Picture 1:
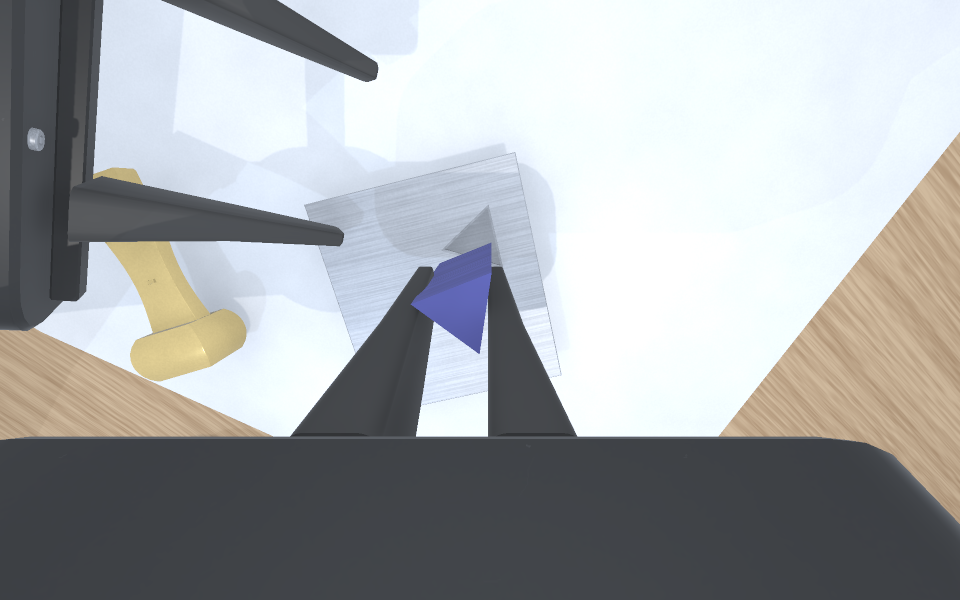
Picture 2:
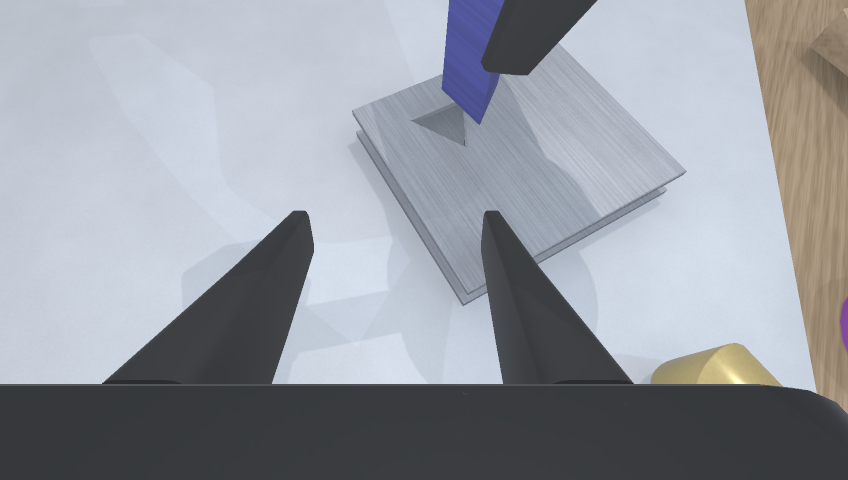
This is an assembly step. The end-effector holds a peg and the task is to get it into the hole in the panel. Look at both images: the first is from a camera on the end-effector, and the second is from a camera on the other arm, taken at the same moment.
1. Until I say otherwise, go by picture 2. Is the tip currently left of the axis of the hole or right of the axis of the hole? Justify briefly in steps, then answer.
Tip at (472, 99), hole at (446, 119)
Gap along the axis ≈ 10.5 mm
Pushed straight in, it lands at (469, 119)
Its miss has a component of 22.5 px right
Scale that way ≈ 2.58 px/mm
Offset = 22.5 / 2.58 = 8.7 mm
Final answer: right
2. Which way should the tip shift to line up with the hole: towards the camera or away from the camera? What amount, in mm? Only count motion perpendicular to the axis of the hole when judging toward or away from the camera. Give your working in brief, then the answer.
Tip at (472, 99), hole at (446, 119)
Gap along the axis ≈ 10.5 mm
Pushed straight in, it lands at (469, 119)
Its miss has a component of 3.2 px away from the camera
Scale that way ≈ 2.0 px/mm
Offset = 3.2 / 2.0 = 1.6 mm
Final answer: 1.6 mm towards
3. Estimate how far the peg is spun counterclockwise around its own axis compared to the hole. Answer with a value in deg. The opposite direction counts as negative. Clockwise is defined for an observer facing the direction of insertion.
-21
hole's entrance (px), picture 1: (477, 241)
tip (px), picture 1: (471, 267)
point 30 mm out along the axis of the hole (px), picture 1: (475, 252)
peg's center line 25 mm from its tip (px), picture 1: (467, 282)
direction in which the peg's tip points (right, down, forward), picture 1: [0.01, -0.25, 0.97]
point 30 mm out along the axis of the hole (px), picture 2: (453, 54)
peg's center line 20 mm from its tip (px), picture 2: (481, 53)
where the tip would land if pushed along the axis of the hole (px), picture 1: (472, 262)
